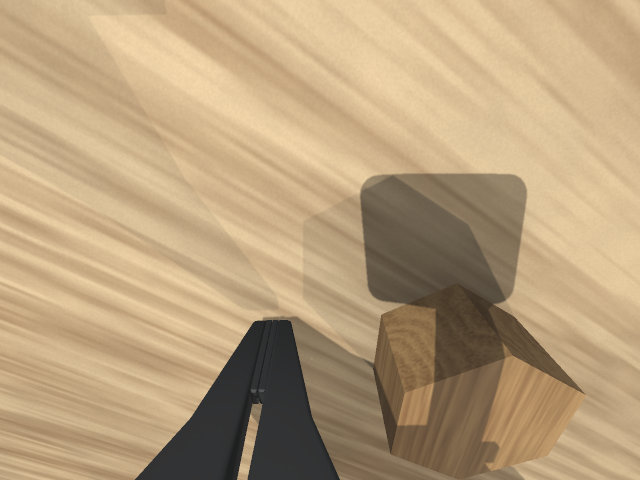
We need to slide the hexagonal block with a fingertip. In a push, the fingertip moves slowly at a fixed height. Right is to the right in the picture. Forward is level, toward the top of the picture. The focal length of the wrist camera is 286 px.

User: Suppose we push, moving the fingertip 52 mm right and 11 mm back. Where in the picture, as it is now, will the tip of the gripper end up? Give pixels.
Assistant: [408, 346]

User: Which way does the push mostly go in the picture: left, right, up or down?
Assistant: right

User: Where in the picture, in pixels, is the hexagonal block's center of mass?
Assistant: [457, 379]

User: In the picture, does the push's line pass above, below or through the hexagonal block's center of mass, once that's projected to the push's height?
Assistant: Through it

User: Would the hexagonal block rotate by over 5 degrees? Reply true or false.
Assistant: false
